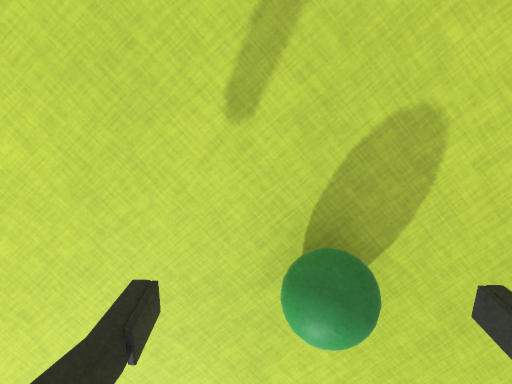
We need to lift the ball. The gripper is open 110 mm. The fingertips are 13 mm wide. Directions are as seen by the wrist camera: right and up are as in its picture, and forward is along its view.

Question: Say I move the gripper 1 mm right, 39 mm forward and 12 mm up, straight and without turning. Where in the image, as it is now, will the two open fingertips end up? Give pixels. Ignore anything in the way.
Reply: (185, 245) and (420, 248)

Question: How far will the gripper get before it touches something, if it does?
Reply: About 37 mm

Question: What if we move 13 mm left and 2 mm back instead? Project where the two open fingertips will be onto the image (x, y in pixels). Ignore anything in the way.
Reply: (119, 297) and (438, 302)

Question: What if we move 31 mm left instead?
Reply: (72, 295) and (385, 300)

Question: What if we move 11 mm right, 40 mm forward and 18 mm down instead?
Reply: (206, 307) and (441, 311)

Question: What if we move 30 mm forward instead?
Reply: (179, 275) and (429, 279)
